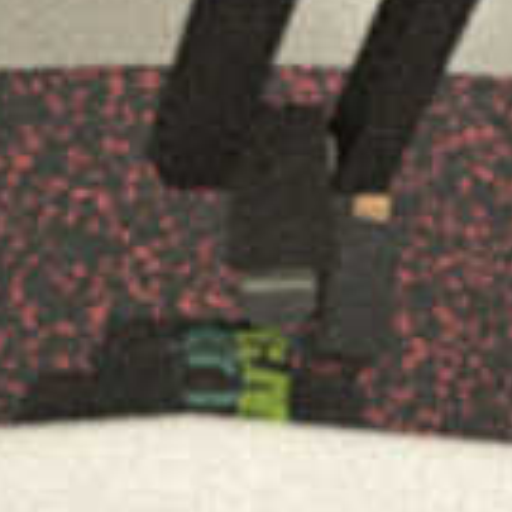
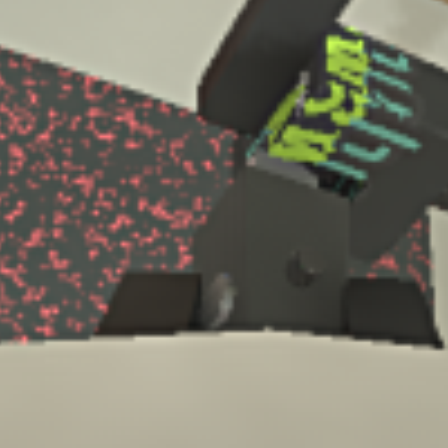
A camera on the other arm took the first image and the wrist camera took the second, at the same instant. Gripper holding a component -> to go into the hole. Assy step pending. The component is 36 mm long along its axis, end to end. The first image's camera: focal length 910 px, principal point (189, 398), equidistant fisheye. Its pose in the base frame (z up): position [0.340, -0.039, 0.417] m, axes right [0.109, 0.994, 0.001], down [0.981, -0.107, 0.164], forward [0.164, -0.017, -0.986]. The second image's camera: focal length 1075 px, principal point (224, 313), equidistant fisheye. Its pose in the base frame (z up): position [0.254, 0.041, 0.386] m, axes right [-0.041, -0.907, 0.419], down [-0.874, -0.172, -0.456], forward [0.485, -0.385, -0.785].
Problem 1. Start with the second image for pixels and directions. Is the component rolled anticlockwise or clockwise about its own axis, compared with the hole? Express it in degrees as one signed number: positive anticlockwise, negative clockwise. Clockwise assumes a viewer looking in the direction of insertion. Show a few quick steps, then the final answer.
Across its tip, its midline runs from (246, 164) to (289, 178)
Matched to the hole, that would run from (246, 164) to (289, 178)
So it's rolled about 0°
Answer: 0

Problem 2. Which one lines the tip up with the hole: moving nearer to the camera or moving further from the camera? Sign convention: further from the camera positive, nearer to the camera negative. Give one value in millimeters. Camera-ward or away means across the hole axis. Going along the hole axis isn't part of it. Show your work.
The second image: tip at (268, 171), hole at (317, 193)
The first image: tip at (277, 323), hole at (216, 328)
Let g be the gap along the axis, d the offset away from the second image's camera, and s the offset to the right in the second image
s ≈ -7.8 mm
In the second image it looks -3.6 mm out along the axis: 0.74 g + 0.67 d + 0.02 s = -3.6
In the first image it looks 1.0 mm out along the axis: 0.99 g + 0.14 d - 0.08 s = 1.0
Solving: g = 1.3 mm, d = -6.6 mm
Answer: 6.6

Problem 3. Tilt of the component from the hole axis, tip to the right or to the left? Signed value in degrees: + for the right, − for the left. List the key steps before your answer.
Tip at (268, 171)
20 mm back along its center line: (268, 275)
If it were straight, that would be at (266, 272)
The difference has a component of 2.2 px to the right
At about 6.89 px/mm, that's 2.2 / 6.89 = 0.3 mm
Its back end leans asin(0.3 / 20) = 1° that way, so its tip points to the left
Answer: -1

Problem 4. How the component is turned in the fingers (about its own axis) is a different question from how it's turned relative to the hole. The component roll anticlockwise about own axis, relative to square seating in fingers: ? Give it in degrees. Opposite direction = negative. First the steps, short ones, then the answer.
Across its tip, its midline runs from (246, 164) to (289, 178)
Square in the fingers, that would run from (244, 171) to (292, 171)
So it's rolled about 26° clockwise
Answer: -26

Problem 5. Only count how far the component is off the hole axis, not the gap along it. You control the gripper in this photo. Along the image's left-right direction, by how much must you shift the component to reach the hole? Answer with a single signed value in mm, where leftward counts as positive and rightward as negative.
-7.8 mm
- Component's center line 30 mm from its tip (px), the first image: (274, 140)
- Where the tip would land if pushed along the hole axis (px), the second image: (268, 165)
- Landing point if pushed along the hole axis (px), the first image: (276, 331)
